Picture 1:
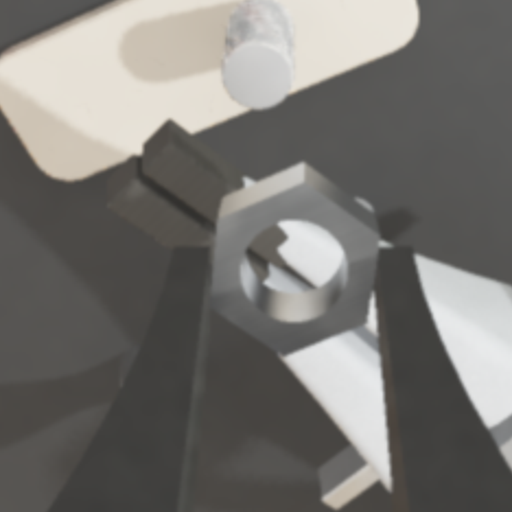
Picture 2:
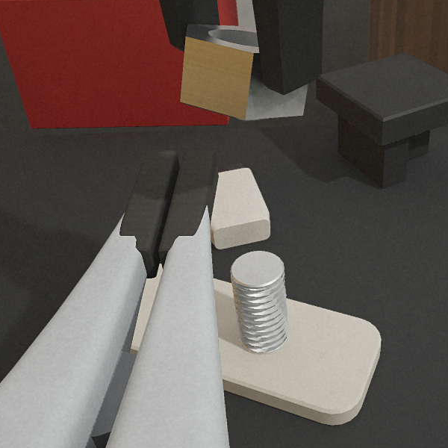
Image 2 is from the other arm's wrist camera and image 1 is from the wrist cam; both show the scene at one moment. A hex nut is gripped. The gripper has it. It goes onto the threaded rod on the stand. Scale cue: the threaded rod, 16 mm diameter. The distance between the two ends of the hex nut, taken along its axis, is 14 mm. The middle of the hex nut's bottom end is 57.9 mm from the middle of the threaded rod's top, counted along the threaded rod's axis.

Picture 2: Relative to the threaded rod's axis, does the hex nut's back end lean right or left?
right
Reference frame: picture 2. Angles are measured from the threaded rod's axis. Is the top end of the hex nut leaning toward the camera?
No
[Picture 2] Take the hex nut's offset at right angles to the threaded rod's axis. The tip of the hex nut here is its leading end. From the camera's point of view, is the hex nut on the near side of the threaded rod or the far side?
The near side.
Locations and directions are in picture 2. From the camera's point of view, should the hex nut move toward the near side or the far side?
Toward the far side.
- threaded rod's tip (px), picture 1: (257, 77)
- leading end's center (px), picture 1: (294, 246)
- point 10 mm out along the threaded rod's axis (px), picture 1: (256, 97)
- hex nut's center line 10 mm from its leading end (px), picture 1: (294, 264)
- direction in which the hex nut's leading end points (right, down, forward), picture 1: [0.01, -0.32, 0.95]
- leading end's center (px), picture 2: (240, 100)
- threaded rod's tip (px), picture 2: (257, 267)
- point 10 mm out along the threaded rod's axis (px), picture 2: (254, 240)
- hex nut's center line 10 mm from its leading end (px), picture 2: (246, 55)
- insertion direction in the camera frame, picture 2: [0.03, 0.83, 0.55]
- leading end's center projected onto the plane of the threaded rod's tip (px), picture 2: (259, 291)
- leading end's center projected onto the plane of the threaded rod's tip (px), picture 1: (293, 101)
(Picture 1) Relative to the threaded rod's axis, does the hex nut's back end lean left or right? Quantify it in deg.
1° left
